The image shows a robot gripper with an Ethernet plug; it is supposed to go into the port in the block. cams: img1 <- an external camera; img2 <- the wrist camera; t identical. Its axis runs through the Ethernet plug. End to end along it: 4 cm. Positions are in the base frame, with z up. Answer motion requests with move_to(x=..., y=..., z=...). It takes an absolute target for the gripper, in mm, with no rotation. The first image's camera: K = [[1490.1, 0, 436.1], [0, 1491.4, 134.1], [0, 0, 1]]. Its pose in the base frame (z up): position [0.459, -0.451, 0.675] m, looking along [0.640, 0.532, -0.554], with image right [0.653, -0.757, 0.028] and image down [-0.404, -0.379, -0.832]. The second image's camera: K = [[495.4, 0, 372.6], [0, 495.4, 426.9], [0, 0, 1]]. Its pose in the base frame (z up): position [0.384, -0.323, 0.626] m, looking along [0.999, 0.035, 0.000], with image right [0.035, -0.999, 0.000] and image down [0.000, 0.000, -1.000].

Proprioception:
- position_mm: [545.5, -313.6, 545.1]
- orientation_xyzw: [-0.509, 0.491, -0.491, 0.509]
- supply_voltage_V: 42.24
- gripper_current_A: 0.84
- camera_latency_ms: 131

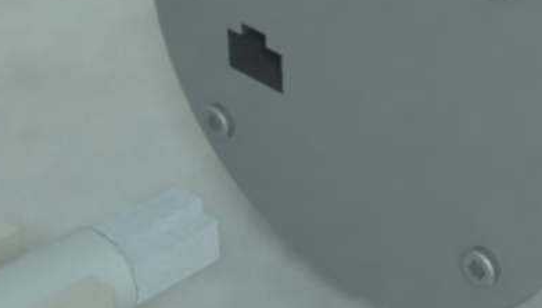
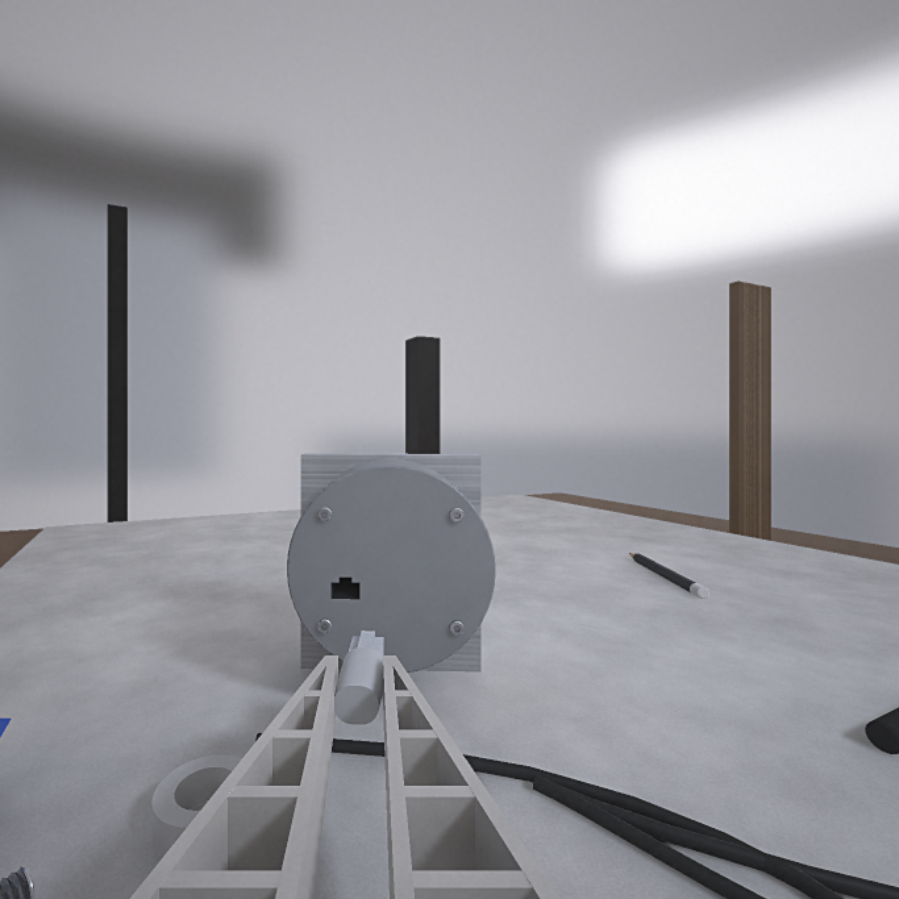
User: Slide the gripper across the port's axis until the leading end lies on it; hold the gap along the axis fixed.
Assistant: move_to(x=545.5, y=-302.9, z=557.7)
